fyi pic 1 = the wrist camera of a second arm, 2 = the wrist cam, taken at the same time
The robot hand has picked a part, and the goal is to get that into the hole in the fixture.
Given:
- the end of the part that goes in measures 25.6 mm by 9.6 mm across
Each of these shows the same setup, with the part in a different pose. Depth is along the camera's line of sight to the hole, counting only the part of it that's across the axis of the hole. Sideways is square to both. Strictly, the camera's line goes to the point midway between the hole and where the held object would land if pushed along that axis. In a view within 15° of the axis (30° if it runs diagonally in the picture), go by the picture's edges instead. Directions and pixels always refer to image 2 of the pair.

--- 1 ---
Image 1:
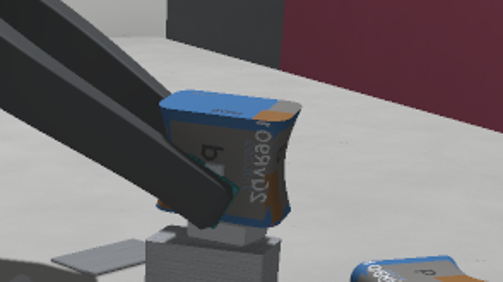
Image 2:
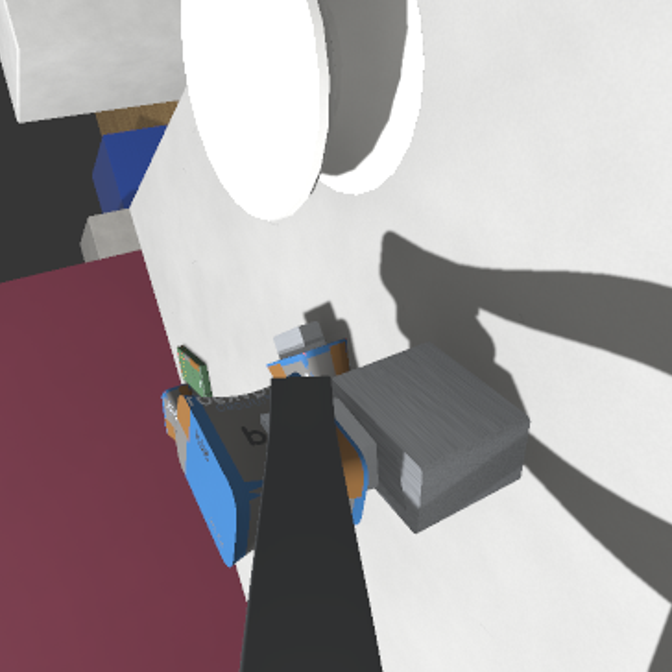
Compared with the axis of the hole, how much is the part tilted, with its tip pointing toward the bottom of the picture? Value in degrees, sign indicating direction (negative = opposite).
+7
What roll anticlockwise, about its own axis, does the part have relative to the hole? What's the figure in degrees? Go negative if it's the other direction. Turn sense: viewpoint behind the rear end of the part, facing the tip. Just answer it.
-1
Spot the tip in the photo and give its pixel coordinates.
(354, 434)

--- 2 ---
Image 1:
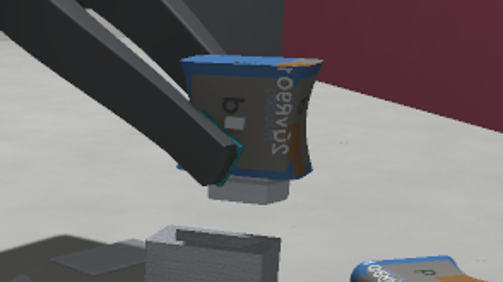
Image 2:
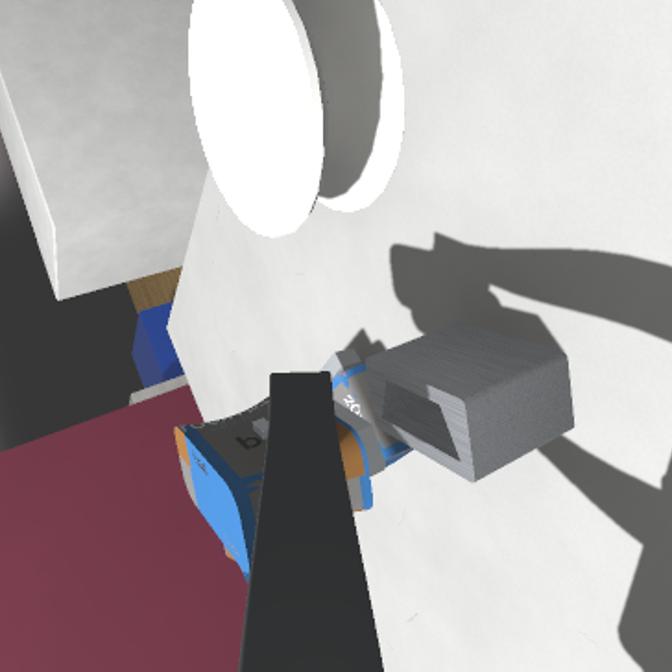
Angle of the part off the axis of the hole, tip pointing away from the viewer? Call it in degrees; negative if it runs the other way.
0
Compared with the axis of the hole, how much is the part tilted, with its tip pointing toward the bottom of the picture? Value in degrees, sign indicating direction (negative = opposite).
0
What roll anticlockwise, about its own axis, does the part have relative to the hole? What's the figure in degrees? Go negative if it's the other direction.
-2
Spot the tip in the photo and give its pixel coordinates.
(354, 427)
